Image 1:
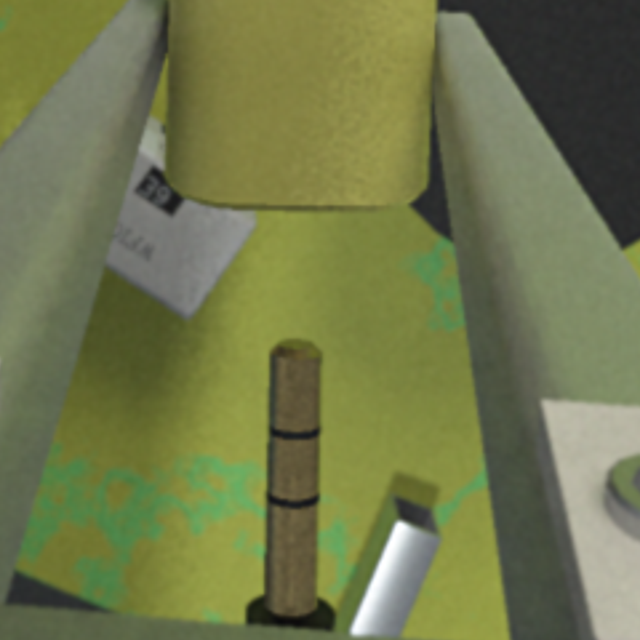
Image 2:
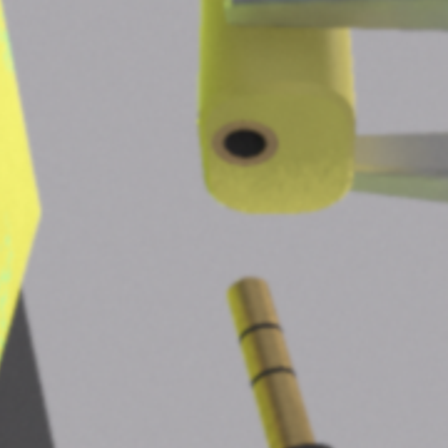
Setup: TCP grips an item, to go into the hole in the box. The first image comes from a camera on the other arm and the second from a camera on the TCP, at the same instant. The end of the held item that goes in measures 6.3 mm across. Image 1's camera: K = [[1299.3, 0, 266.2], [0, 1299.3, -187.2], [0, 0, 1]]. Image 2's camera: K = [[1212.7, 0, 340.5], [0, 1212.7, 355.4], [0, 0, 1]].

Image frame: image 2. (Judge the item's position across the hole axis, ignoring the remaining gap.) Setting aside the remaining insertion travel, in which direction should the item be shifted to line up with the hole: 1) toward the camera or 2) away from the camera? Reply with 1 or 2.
1
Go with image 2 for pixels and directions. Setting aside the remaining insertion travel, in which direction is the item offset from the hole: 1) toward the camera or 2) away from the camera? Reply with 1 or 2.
2
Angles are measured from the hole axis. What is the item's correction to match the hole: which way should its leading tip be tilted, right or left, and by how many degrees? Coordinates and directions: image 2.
Right, 13 degrees
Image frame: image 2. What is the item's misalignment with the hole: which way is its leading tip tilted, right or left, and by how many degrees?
Left, 13 degrees
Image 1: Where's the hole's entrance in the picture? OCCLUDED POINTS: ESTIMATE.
x=261, y=158
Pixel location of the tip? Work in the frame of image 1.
x=296, y=343
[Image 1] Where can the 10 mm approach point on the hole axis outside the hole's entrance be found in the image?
x=258, y=240
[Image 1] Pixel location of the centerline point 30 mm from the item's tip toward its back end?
x=290, y=611
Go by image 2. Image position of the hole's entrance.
x=245, y=143
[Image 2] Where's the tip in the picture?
x=245, y=285
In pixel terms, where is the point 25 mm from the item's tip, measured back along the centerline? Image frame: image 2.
x=288, y=431
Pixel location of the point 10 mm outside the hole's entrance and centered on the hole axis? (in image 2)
x=245, y=194
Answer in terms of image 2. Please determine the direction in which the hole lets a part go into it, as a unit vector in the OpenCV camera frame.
[-0.04, -0.84, 0.54]
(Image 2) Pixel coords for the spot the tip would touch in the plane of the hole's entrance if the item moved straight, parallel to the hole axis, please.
x=245, y=165
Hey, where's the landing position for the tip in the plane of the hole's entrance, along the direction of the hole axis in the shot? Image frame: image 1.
x=303, y=159
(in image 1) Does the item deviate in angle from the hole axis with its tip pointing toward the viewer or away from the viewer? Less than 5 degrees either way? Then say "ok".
away
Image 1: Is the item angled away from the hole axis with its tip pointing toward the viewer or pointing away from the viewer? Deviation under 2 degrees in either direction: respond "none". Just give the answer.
away
